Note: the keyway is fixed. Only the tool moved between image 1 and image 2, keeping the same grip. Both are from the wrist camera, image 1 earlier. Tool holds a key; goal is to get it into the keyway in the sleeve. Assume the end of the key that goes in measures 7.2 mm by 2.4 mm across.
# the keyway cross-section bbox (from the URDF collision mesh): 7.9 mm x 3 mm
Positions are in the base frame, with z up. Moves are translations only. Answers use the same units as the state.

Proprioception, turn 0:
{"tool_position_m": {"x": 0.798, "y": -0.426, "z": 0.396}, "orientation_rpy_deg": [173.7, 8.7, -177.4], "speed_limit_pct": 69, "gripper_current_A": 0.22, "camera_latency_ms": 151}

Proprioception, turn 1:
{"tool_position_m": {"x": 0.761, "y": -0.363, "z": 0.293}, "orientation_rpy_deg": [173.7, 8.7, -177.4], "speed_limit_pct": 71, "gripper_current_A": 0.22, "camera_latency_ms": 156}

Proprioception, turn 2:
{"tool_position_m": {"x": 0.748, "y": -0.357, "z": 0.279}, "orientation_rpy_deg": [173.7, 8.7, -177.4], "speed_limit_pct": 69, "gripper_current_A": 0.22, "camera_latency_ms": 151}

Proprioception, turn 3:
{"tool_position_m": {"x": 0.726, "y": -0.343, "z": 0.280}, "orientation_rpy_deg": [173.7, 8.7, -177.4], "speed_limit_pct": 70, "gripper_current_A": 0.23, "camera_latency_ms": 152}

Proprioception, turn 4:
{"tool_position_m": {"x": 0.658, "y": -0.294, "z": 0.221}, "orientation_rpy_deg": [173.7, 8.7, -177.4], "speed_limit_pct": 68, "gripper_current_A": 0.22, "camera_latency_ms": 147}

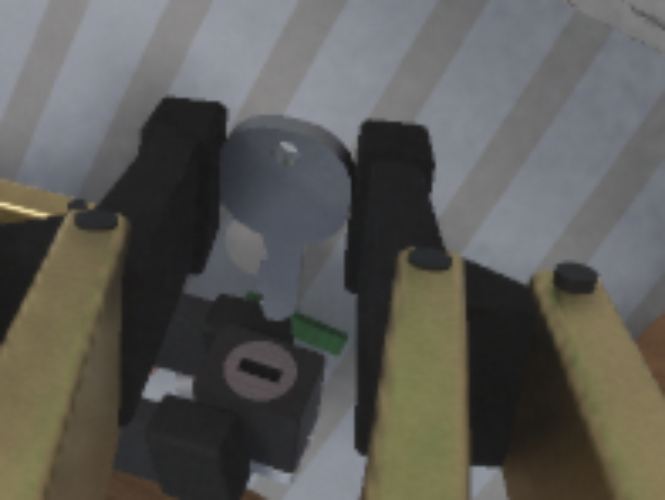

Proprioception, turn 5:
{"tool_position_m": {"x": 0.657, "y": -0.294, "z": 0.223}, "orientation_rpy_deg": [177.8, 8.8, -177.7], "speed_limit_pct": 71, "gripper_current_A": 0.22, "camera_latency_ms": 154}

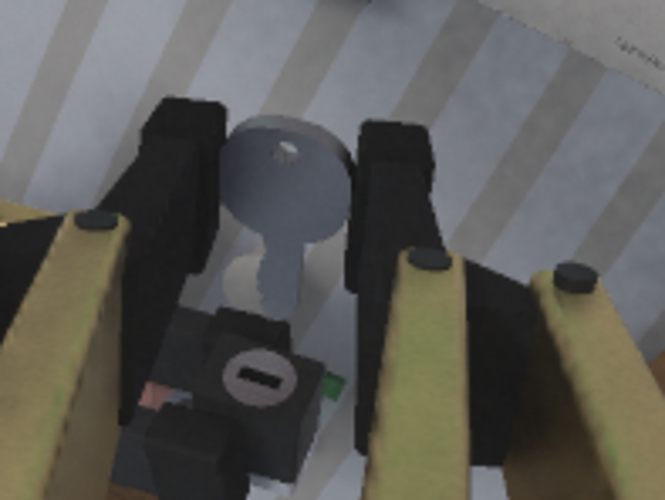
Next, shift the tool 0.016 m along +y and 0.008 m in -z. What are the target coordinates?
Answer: {"x": 0.657, "y": -0.278, "z": 0.215}
